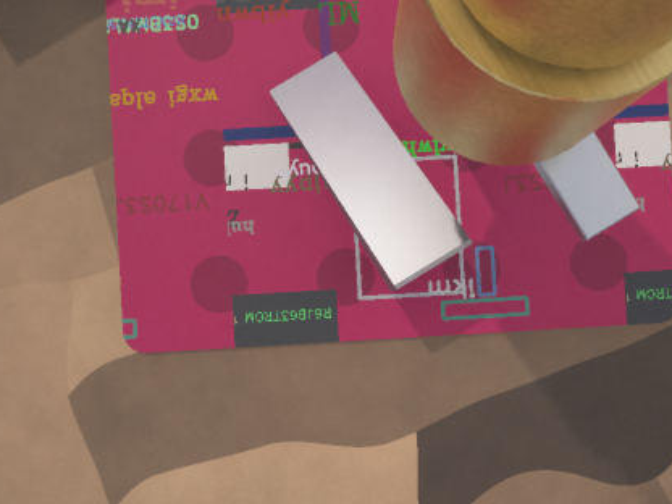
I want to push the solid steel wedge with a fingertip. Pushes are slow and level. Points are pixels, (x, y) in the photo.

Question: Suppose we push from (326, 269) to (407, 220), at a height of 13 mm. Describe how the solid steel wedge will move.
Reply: It slides, and turns counterclockwise by about 20° (seen from above).
